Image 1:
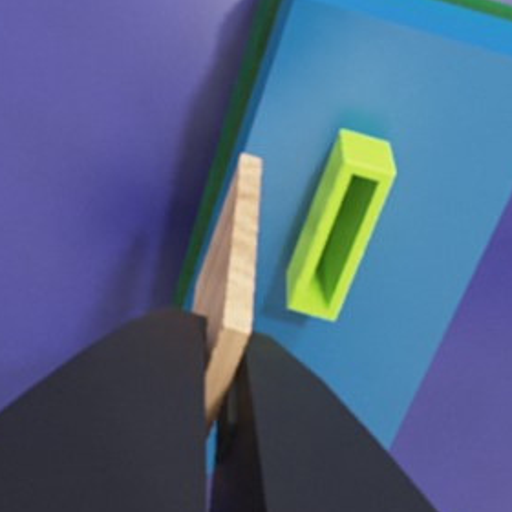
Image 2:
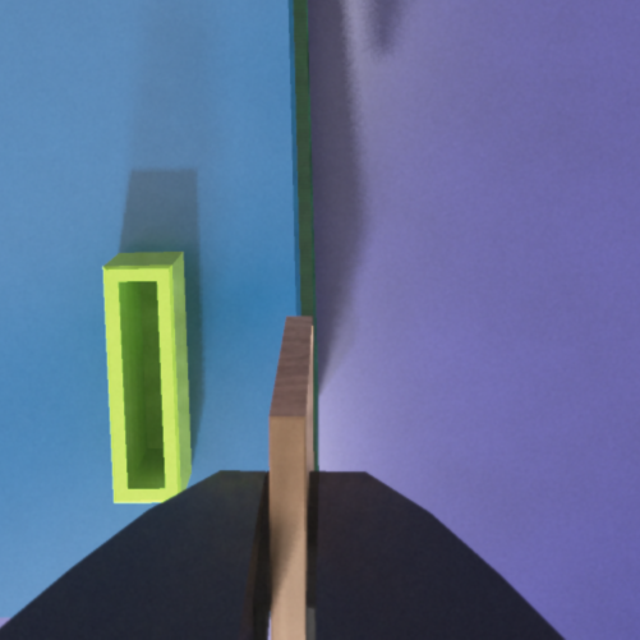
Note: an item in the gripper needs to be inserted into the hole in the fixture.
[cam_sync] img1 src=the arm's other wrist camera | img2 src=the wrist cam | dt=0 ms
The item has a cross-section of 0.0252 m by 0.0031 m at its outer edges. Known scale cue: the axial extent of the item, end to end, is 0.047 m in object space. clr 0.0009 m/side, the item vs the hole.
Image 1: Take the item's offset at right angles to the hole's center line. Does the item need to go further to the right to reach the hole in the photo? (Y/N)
Y

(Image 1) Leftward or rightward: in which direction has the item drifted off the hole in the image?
Leftward

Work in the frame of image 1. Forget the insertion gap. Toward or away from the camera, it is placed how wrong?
Too much toward the camera
